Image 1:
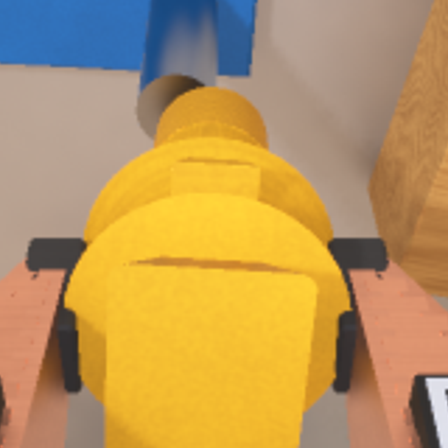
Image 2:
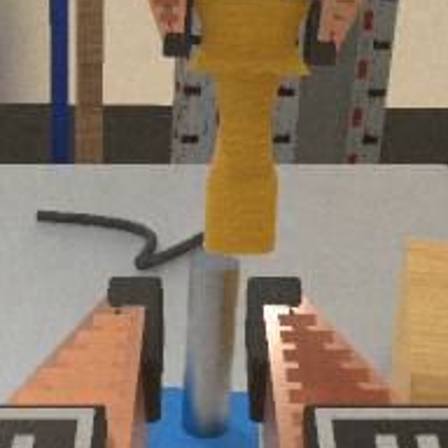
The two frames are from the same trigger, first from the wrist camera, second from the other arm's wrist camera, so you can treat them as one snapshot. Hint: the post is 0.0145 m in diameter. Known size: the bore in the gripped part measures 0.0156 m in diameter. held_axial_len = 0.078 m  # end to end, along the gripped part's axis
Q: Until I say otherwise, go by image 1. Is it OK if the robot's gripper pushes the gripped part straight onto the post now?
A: Not yet. Swing the gripped part's back end 10 degrees to the far side, pivoting on its leading end. Move the gripped part 6.3 mm left and 2.7 mm to the near side. Then slide it straight on.

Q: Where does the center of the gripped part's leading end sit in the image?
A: [211, 140]

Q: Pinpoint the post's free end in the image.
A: [176, 111]

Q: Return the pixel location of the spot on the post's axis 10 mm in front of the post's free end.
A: [175, 138]

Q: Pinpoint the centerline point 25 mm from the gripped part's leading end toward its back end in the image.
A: [210, 194]

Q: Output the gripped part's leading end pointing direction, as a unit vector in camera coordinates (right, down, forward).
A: [0.01, -0.43, 0.90]

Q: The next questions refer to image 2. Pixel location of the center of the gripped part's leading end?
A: [238, 248]

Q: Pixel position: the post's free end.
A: [214, 261]

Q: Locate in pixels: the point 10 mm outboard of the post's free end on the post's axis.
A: [216, 227]

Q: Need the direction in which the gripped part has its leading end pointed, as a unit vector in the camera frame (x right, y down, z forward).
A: [-0.04, 0.98, 0.21]

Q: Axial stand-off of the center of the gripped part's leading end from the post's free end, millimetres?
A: 5.2 mm

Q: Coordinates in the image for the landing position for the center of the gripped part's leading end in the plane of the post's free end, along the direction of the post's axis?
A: [237, 266]

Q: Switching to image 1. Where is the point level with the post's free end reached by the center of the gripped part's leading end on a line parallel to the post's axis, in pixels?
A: [211, 126]

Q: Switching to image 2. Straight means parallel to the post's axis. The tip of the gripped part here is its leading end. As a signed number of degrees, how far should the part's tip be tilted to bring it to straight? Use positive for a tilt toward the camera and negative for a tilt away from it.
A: -10°

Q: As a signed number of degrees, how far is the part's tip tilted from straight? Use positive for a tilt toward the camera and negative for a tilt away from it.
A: +10°
